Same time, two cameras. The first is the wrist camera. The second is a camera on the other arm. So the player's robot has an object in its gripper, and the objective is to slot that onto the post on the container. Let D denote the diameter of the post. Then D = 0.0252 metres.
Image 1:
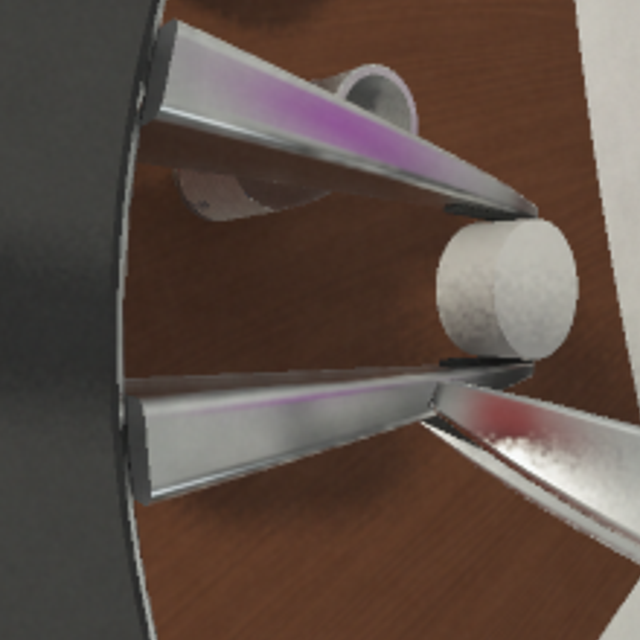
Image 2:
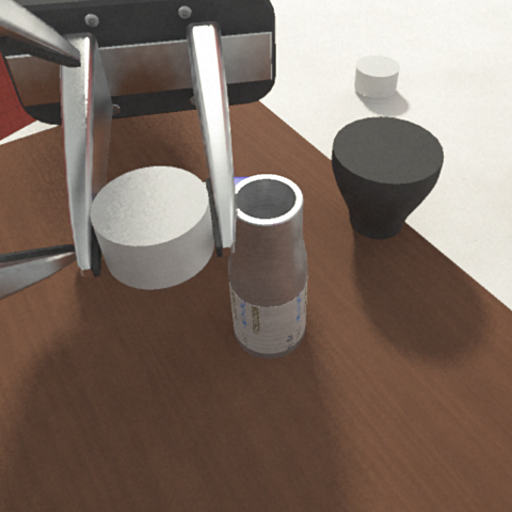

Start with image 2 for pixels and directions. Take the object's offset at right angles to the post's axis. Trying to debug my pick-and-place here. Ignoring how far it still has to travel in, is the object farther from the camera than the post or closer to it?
Closer
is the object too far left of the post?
yes
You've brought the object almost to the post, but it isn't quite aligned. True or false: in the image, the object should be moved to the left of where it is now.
False
